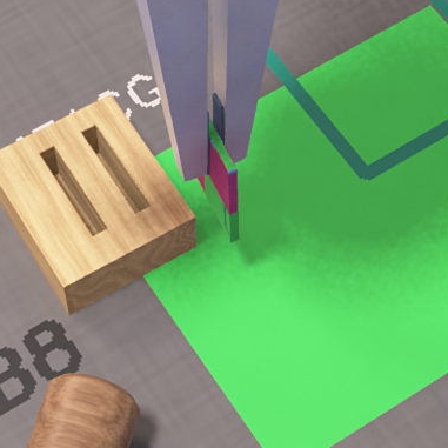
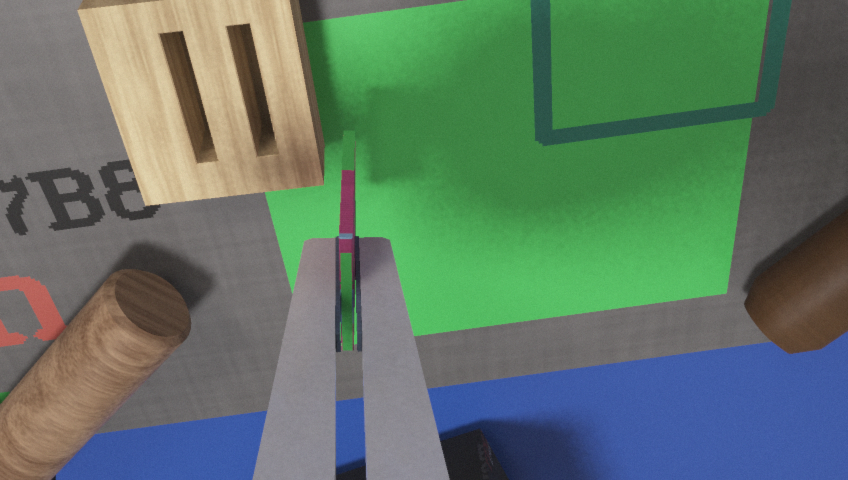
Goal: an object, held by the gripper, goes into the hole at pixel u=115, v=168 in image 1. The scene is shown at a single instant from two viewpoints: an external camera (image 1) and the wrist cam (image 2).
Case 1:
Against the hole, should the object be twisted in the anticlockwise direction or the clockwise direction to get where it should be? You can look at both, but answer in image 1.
anticlockwise
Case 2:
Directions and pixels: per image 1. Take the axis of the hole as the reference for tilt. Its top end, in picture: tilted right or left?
left
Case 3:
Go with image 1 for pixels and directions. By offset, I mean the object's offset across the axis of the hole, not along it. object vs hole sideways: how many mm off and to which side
22.0 mm, right
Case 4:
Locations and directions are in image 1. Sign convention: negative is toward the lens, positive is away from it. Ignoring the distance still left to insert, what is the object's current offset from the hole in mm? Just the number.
-11.0
